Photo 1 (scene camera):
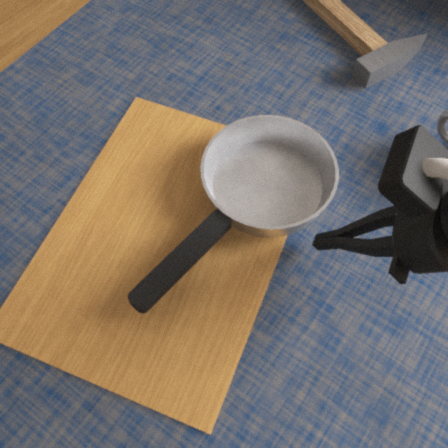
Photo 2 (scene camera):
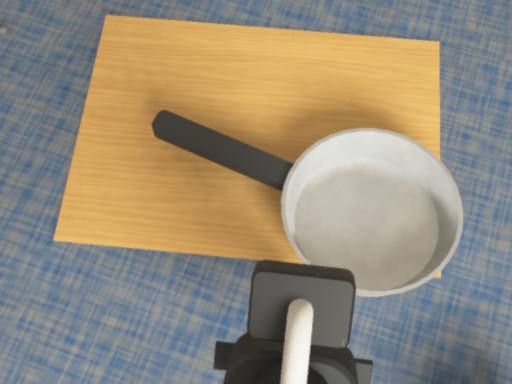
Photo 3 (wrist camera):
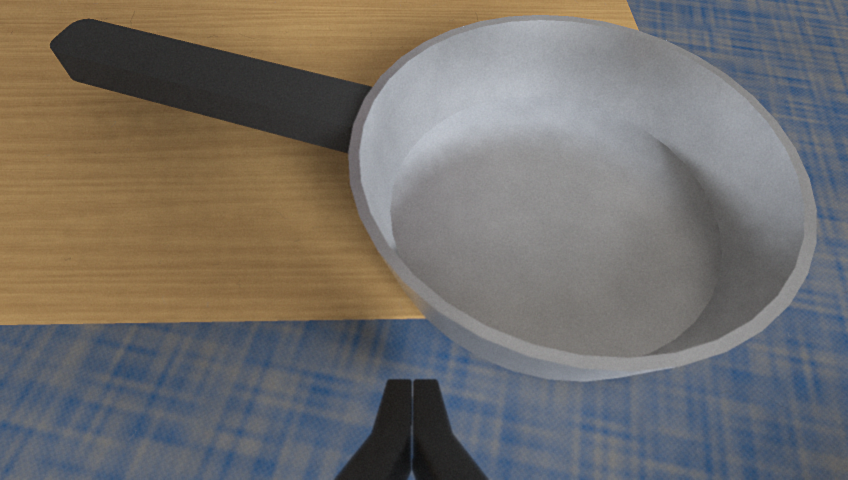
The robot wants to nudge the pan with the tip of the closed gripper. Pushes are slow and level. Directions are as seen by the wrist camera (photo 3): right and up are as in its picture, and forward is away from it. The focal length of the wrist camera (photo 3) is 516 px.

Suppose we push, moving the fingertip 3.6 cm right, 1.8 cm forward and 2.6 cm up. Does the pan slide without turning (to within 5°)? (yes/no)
no

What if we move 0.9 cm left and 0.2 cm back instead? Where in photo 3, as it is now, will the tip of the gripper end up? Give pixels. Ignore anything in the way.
(379, 399)

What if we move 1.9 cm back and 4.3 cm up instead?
(410, 245)
